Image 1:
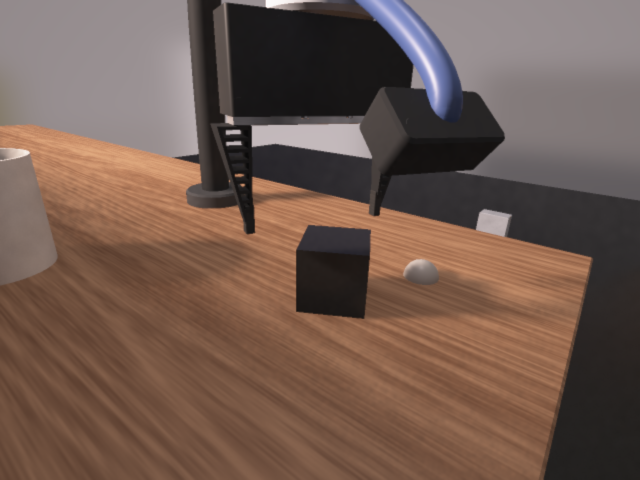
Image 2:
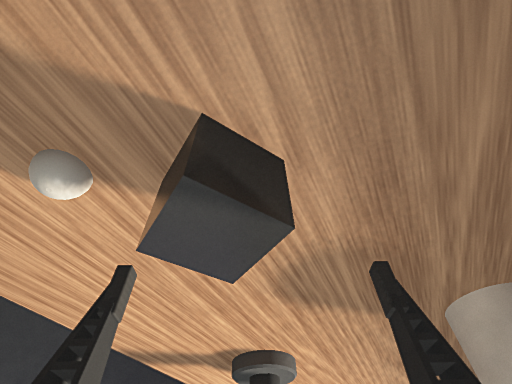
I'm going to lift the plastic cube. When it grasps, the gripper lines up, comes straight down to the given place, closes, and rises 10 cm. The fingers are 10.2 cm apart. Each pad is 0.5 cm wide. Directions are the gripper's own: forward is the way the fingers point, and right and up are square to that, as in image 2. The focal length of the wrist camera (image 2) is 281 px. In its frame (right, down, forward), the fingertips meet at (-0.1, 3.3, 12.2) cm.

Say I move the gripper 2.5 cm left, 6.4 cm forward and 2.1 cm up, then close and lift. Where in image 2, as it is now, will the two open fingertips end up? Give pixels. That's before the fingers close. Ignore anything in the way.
(115, 149) and (298, 147)

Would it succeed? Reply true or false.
false
